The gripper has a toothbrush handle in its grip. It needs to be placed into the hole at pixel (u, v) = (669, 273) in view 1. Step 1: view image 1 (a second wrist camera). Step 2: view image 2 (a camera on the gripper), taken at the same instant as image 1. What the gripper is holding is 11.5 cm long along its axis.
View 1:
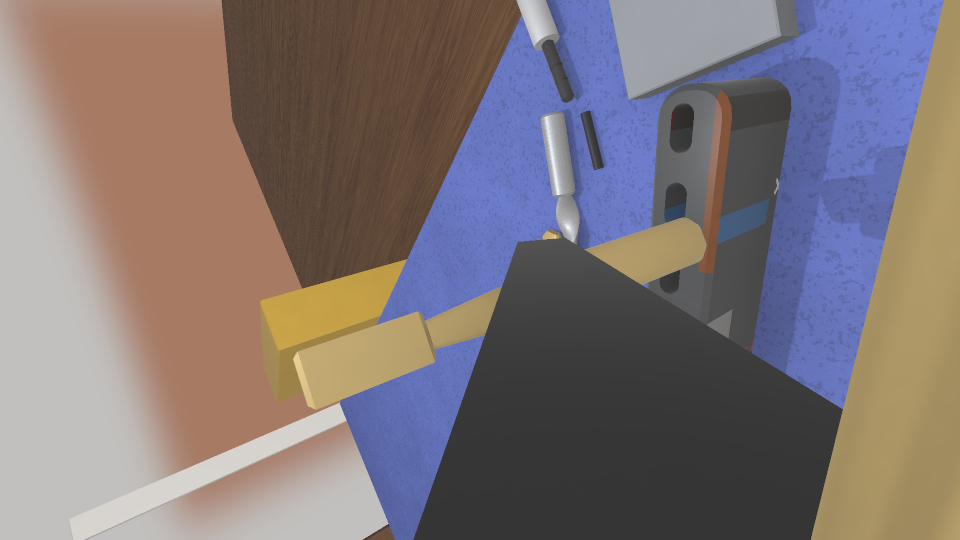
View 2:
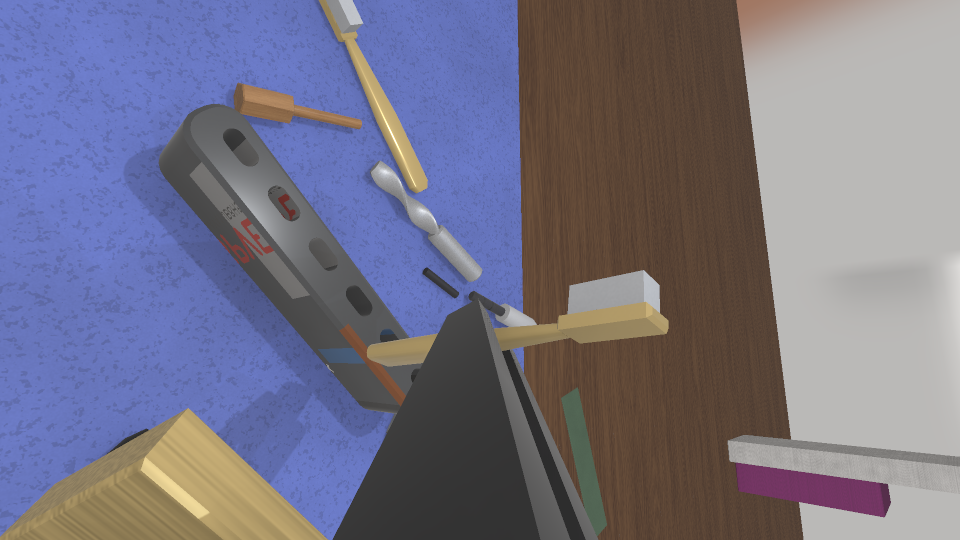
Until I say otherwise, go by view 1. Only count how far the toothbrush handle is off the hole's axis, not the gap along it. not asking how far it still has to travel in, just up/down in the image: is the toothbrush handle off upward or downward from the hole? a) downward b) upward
b
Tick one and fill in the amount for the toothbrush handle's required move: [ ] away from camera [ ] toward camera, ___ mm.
Away from camera, 21.9 mm
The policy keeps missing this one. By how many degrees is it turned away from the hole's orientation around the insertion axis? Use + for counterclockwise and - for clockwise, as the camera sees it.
28°
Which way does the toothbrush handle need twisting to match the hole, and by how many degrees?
Clockwise, 28°
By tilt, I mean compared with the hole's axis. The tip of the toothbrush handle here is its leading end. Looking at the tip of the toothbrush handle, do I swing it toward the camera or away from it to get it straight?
Away
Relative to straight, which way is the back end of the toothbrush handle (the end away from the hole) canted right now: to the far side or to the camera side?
Far side
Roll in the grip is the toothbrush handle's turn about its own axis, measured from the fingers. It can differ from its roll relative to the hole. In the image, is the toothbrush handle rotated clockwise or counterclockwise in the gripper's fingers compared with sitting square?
counterclockwise
